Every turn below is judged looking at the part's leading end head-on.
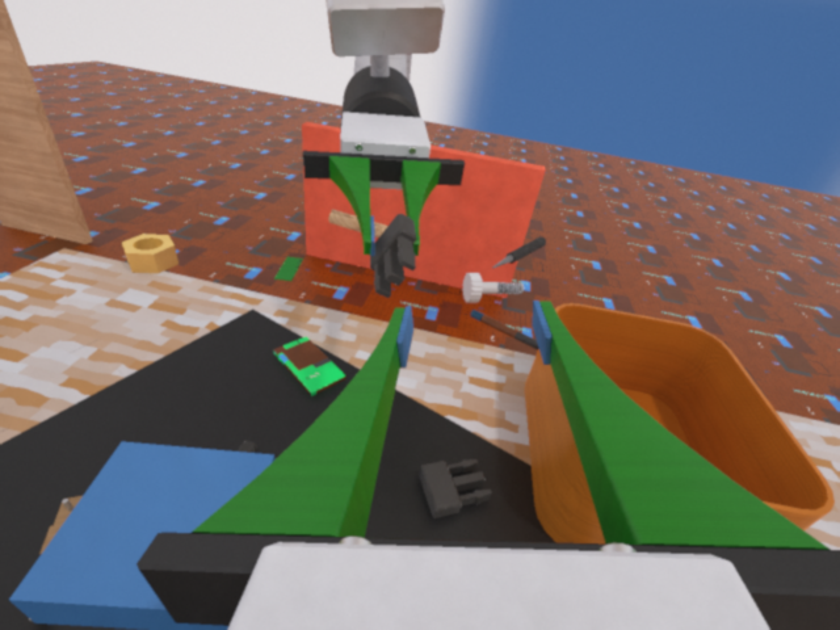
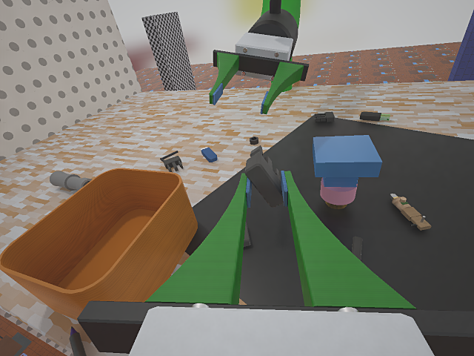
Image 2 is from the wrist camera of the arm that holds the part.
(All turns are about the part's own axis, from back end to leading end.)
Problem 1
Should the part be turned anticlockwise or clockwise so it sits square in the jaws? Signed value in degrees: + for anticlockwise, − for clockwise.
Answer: 31
